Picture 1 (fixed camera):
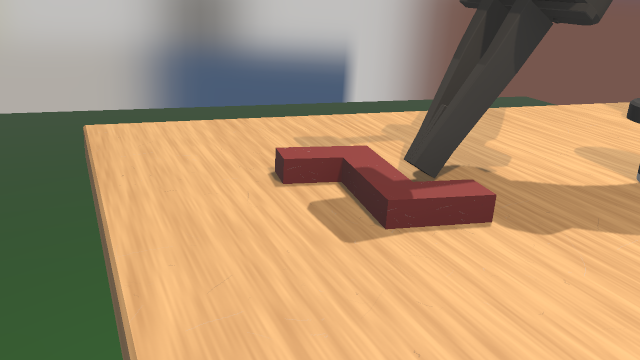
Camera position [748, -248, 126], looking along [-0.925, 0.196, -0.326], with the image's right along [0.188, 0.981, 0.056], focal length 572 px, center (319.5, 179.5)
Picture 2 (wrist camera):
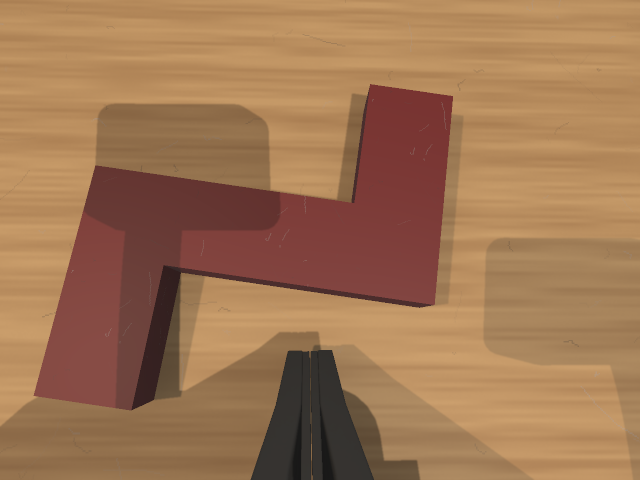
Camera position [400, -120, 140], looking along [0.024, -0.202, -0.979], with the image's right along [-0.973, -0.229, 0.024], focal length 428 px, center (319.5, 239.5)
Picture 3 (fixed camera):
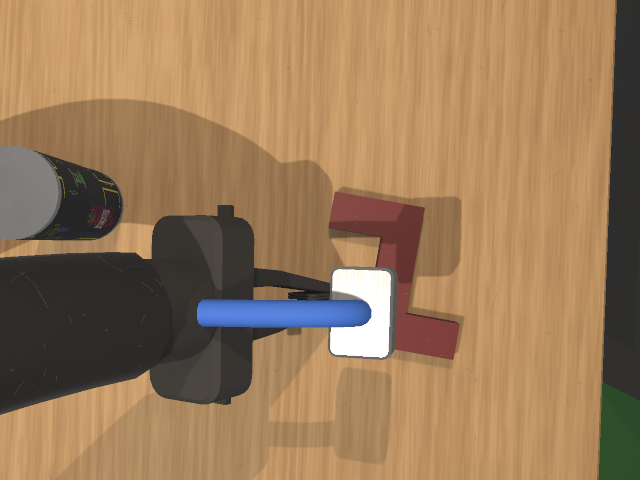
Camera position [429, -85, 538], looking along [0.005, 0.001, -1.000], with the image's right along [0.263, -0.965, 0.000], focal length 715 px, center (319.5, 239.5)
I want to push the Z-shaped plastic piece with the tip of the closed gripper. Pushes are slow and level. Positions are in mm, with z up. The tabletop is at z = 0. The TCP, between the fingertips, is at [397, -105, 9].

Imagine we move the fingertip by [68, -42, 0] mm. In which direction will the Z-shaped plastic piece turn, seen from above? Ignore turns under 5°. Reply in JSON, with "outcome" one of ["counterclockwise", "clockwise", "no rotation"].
{"outcome": "clockwise"}
